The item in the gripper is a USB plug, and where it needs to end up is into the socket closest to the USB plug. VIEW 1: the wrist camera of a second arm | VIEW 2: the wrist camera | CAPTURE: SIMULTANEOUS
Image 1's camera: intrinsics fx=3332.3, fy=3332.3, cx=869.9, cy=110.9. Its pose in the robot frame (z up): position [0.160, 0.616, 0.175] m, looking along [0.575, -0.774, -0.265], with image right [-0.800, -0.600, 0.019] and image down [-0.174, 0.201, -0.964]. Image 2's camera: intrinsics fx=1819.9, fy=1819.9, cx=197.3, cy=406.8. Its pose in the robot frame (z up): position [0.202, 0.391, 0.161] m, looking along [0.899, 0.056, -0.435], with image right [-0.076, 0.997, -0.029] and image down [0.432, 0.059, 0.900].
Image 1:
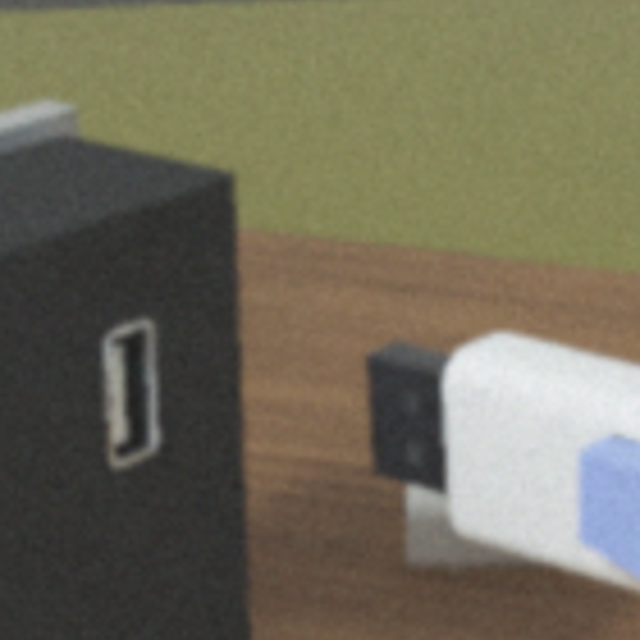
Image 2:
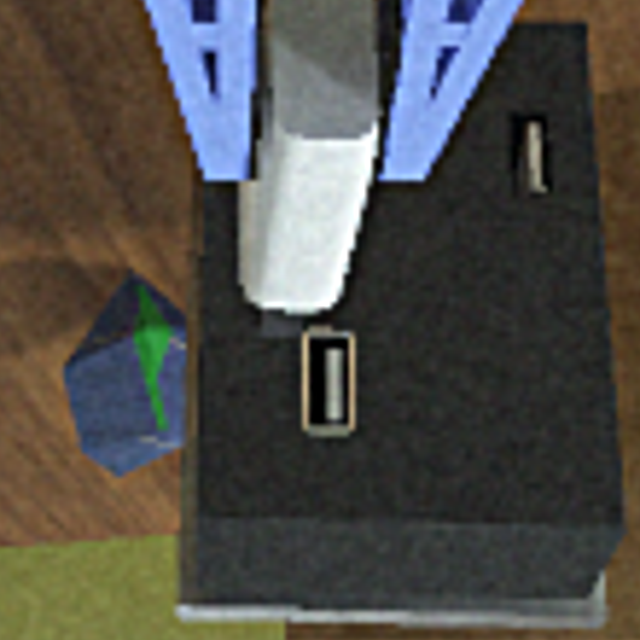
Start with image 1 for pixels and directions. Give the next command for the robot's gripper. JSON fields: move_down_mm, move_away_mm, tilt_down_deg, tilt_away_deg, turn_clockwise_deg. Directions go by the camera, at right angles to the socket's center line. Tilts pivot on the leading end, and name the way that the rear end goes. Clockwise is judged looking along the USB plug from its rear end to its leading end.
{"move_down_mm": 4.9, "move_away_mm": -5.2, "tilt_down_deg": -1, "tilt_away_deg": 3, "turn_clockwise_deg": 2}
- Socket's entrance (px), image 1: (131, 393)
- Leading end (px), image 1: (384, 406)
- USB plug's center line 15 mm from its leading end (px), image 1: (505, 441)
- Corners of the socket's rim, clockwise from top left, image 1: (109, 338), (147, 324), (152, 447), (115, 462)
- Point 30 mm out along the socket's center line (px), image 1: (373, 460)
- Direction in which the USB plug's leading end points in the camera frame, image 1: [-0.81, -0.16, 0.56]
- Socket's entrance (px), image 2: (328, 380)
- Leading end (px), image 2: (278, 288)
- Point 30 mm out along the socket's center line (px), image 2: (346, 252)
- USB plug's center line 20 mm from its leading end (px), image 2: (297, 189)
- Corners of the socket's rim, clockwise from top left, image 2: (307, 334), (348, 335), (349, 428), (307, 427)
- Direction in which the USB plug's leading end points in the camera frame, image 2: [-0.05, 0.42, 0.91]
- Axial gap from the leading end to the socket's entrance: 25.5 mm
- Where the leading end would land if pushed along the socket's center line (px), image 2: (270, 394)
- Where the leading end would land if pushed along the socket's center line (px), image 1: (181, 353)
